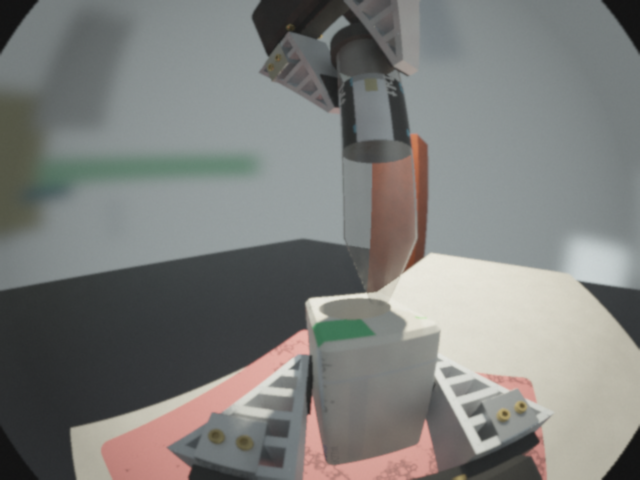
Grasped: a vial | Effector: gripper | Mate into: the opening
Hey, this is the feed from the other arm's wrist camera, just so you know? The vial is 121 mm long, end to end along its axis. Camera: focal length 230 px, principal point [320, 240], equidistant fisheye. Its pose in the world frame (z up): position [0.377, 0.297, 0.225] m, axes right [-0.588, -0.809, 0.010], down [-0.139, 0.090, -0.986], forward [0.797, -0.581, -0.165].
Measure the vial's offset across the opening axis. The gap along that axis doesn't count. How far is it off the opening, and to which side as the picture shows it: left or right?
10 mm to the right
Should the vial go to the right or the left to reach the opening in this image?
The left
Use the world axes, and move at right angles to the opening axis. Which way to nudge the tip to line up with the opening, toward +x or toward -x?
+x
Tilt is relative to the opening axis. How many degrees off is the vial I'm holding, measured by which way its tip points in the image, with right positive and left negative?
-2°
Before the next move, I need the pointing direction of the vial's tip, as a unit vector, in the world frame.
[-0.12, 0.06, -0.99]
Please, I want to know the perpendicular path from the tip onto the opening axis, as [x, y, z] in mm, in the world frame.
[8.2, 5.8, -1.1]
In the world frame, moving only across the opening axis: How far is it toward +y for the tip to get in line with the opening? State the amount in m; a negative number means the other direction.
+0.006
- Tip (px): [379, 302]
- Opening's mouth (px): [354, 306]
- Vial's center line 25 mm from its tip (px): [380, 240]
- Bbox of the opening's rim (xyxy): [318, 297, 391, 319]
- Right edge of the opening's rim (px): [391, 305]
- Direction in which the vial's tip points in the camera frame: [0.01, 1.00, 0.03]
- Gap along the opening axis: 0.002 m
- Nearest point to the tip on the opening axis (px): [354, 302]
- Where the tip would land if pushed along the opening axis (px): [379, 307]
